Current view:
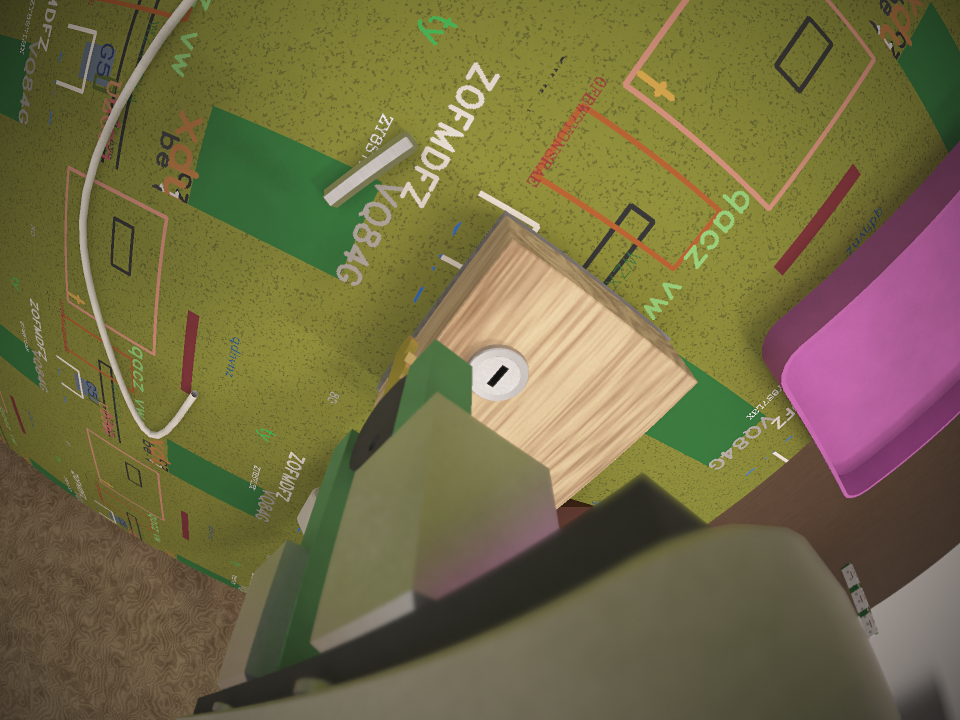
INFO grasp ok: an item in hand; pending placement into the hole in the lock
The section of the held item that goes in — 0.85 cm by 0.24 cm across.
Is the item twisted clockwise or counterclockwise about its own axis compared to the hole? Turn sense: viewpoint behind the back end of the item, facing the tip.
Clockwise
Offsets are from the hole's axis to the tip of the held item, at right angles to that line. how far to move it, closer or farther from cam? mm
farther, 15.5 mm
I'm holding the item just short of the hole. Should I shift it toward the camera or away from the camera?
I should shift it away from the camera.
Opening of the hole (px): (497, 376)
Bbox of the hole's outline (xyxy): [486, 364, 509, 387]
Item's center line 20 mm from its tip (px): (399, 379)
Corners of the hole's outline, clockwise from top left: (502, 364), (509, 368), (492, 387), (486, 383)
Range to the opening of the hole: 14.0 cm
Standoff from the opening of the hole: 9.5 mm
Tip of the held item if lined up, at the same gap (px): (498, 393)
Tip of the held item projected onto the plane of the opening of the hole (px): (414, 325)
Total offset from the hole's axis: 31.0 mm
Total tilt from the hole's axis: 0°
